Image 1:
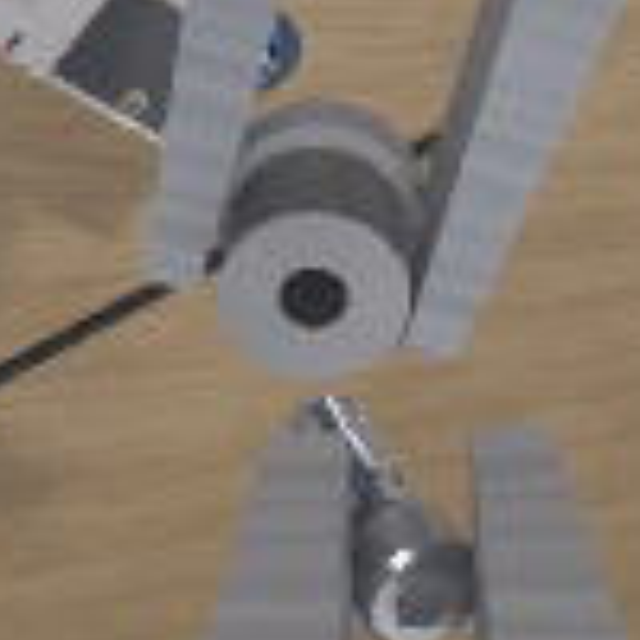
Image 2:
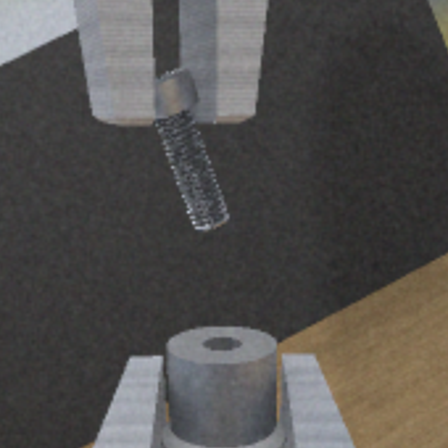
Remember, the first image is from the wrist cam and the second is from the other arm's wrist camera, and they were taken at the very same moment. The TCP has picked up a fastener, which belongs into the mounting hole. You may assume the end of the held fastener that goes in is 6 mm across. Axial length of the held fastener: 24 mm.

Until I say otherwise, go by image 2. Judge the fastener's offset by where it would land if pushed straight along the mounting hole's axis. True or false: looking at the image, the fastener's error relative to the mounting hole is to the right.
False

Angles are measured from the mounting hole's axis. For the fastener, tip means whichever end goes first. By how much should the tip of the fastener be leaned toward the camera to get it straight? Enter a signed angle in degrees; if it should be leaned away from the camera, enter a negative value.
6°

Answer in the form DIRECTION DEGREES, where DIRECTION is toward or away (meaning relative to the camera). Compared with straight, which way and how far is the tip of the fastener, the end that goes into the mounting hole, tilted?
away 6

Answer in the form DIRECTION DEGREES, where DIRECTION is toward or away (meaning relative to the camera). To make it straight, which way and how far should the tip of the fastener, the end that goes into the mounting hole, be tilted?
toward 6

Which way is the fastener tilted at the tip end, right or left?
Right

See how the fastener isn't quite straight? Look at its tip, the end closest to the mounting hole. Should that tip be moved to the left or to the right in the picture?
Left

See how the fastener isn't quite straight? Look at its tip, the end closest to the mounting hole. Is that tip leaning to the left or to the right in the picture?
Right
